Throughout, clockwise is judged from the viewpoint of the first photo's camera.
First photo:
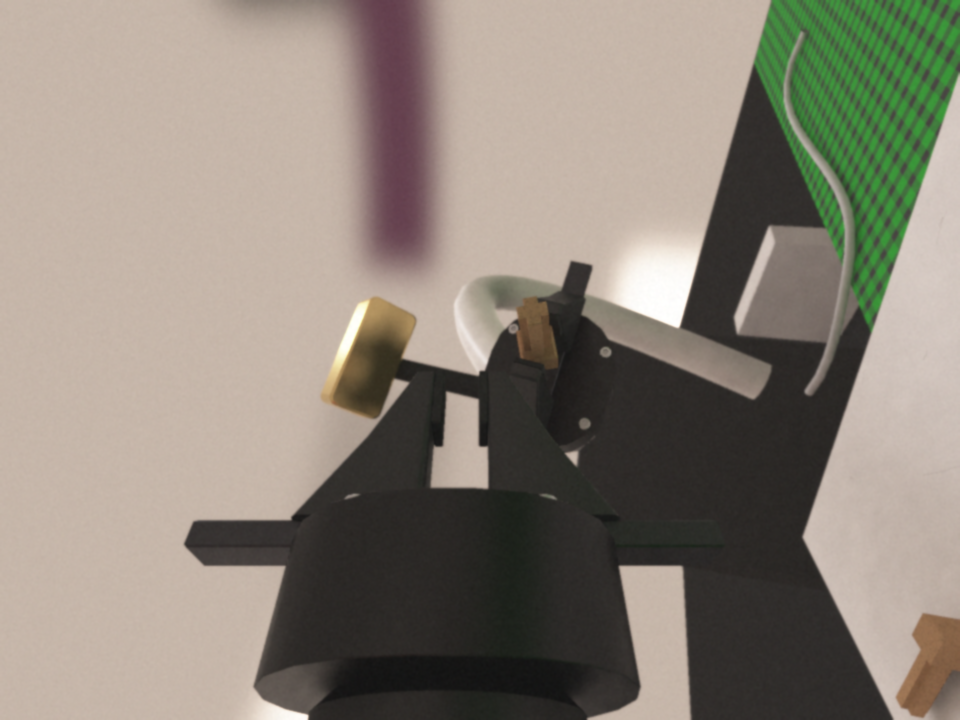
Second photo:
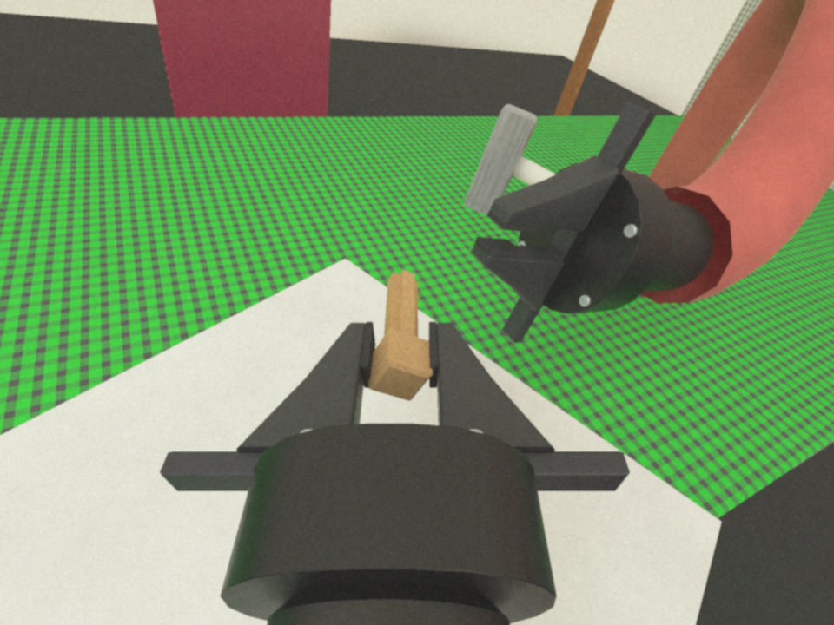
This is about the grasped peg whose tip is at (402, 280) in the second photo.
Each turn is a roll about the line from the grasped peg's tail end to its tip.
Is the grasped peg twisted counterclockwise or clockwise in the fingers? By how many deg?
Counterclockwise, 27°
